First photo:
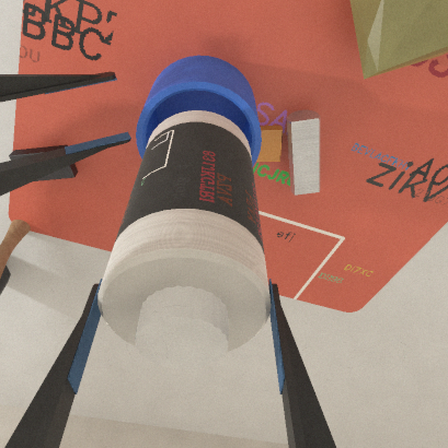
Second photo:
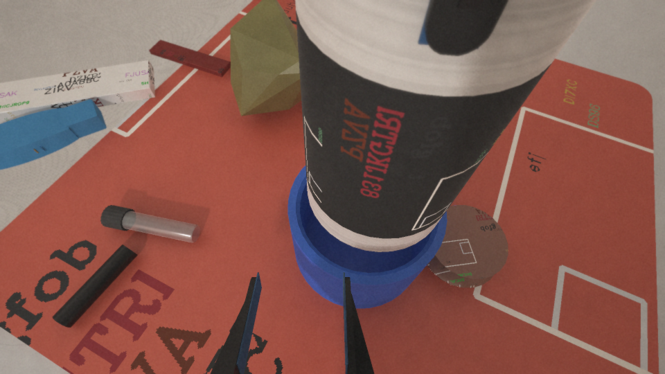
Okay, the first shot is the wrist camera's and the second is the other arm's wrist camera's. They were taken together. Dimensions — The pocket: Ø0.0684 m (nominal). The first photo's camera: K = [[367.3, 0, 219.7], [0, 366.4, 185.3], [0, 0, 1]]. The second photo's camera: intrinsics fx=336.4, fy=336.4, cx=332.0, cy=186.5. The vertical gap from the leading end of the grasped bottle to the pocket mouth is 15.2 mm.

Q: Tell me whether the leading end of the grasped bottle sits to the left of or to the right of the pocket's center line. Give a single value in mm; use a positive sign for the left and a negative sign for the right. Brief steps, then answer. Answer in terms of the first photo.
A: Leading end at (198, 157), pocket at (198, 142)
Gap along the axis ≈ 15.2 mm
Pushed straight in, it lands at (200, 145)
Its miss has a component of 1.3 px to the right
Scale that way ≈ 1.56 px/mm
Offset = 1.3 / 1.56 = 0.8 mm
Answer: -0.8

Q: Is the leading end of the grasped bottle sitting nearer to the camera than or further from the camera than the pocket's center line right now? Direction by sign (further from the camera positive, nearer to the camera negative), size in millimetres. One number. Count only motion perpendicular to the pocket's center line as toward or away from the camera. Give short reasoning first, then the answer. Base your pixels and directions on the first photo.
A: The first photo: leading end at (198, 157), pocket at (198, 142)
The second photo: leading end at (375, 188), pocket at (367, 204)
Let g be the gap along the axis, d the offset away from the first photo's camera, and s the offset to the right in the first photo
s ≈ 0.8 mm
In the first photo it looks 8.8 mm out along the axis: 0.48 g + 0.88 d = 8.8
In the second photo it looks 1.6 mm across the axis (right is positive): 1.0 d - 0.08 s = 1.6
Solving: g = 15.3 mm, d = 1.7 mm
Answer: 1.7

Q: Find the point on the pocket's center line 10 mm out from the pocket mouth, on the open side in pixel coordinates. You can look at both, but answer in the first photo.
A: (198, 150)

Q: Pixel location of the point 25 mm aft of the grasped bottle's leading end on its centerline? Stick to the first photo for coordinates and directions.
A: (196, 180)

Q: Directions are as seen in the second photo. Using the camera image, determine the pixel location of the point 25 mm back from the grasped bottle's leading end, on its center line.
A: (383, 157)

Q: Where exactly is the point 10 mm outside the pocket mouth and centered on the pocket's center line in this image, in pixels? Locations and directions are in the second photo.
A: (369, 195)

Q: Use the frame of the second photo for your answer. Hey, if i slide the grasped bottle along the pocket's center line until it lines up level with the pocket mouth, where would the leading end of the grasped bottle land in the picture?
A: (370, 204)
